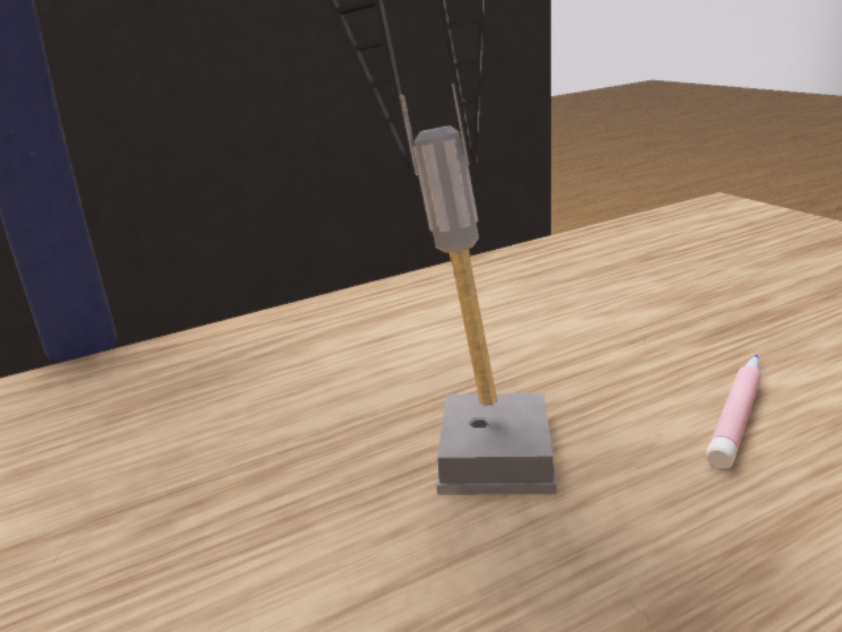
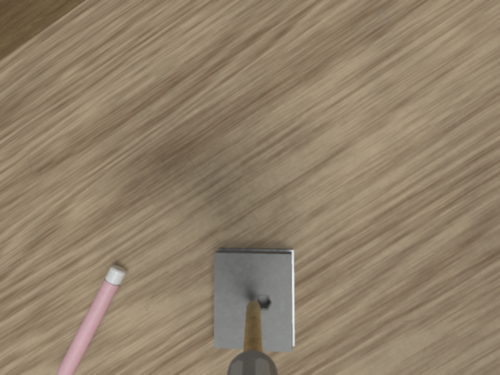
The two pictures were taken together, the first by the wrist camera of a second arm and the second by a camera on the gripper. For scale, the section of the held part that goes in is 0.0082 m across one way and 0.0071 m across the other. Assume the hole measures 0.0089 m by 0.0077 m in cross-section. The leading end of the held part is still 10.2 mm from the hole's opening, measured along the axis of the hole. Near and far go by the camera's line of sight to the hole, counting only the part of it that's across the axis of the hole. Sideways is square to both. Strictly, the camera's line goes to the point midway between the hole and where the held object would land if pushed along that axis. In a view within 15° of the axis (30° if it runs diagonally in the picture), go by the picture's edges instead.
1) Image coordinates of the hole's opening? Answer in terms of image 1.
(479, 422)
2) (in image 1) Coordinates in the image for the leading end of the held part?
(488, 402)
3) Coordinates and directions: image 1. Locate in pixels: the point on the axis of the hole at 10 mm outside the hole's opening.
(478, 403)
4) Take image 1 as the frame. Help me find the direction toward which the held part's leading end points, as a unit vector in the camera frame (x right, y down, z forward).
[0.20, 0.94, 0.28]
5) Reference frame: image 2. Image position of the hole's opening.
(263, 302)
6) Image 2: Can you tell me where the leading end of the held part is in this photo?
(253, 306)
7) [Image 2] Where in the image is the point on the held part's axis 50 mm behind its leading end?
(252, 344)
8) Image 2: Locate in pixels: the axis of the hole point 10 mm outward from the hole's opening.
(261, 307)
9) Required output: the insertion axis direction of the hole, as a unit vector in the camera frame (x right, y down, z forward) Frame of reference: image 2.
[0.16, 0.06, 0.99]
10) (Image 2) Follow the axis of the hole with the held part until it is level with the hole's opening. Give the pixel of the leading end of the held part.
(255, 301)
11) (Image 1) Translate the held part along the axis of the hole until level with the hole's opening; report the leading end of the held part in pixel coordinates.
(489, 422)
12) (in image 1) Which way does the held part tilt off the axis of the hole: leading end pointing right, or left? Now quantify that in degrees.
right, 8 degrees
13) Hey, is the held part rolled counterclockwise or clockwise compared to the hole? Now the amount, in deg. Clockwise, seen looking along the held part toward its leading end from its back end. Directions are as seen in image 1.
clockwise, 1 degree
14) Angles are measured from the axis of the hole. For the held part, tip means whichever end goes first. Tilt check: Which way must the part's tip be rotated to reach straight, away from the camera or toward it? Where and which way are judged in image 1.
The tip must be rotated 3° away from the camera.
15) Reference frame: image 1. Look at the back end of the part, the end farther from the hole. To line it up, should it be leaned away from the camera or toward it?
Toward it
